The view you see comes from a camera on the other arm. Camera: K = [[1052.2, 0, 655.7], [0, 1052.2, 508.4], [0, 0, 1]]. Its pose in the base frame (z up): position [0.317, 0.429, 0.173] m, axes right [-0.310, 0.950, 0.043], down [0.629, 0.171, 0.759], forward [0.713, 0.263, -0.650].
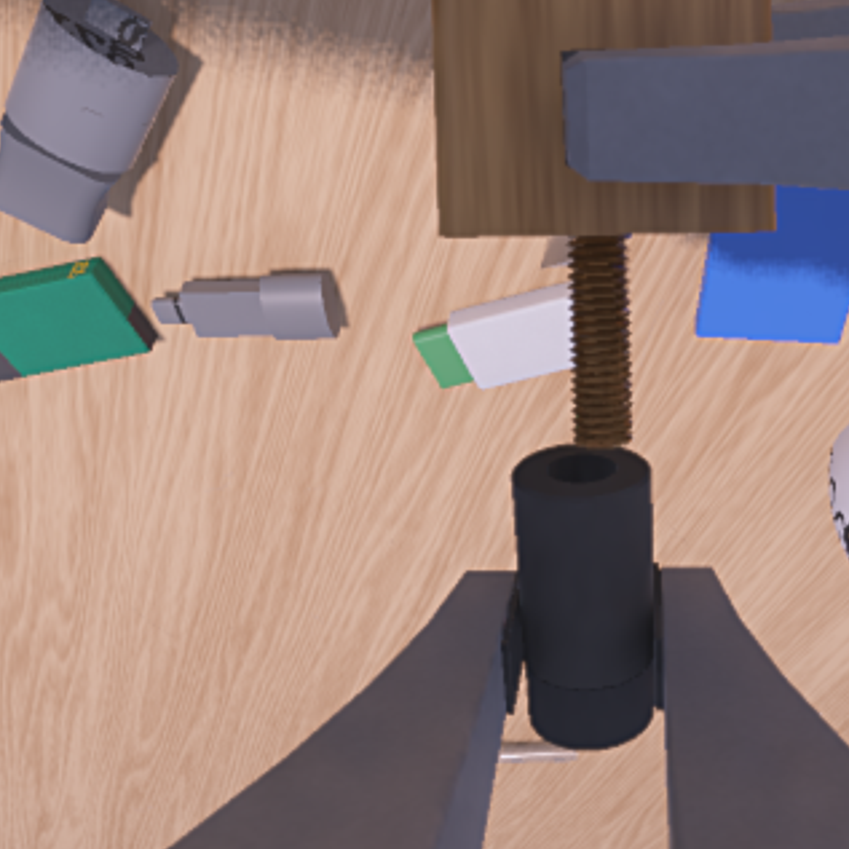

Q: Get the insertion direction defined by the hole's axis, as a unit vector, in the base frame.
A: [0.88, 0.28, 0.39]

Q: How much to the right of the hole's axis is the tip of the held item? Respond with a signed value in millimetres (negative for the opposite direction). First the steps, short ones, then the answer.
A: Leading end at (603, 441), hole at (581, 468)
Gap along the axis ≈ 2.8 mm
Pushed straight in, it lands at (603, 468)
Its miss has a component of 22.2 px to the right
Scale that way ≈ 10.31 px/mm
Offset = 22.2 / 10.31 = 2.2 mm
Answer: 2.2

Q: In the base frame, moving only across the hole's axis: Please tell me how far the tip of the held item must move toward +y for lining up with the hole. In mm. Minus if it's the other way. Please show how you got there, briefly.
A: Move to the right ≈ -2.2 mm, along [-0.29, 0.96, -0.02]
Move away from the viewer ≈ 0.1 mm, along [0.38, 0.09, -0.92]
y: -2.2 × 0.96 + 0.1 × 0.09 = -2.1 mm
Answer: -2.1

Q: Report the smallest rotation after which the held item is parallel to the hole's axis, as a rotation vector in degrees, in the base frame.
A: [-2, 7, 0]

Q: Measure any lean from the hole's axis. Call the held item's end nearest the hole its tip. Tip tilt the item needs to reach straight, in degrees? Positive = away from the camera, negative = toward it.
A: +8°

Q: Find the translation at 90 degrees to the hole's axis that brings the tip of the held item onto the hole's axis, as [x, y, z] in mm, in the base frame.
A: [0.7, -2.0, -0.1]

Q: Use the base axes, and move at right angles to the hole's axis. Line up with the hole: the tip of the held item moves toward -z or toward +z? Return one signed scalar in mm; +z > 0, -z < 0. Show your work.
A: Move to the right ≈ -2.2 mm, along [-0.29, 0.96, -0.02]
Move away from the viewer ≈ 0.1 mm, along [0.38, 0.09, -0.92]
z: -2.2 × -0.02 + 0.1 × -0.92 = 0.0 mm
Answer: 0.0

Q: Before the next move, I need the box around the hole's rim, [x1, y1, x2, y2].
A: [546, 454, 617, 483]

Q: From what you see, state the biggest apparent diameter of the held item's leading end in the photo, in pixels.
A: 61 px

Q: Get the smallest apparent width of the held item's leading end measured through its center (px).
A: 16 px

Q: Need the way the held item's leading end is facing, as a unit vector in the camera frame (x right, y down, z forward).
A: [0.01, 0.95, 0.32]
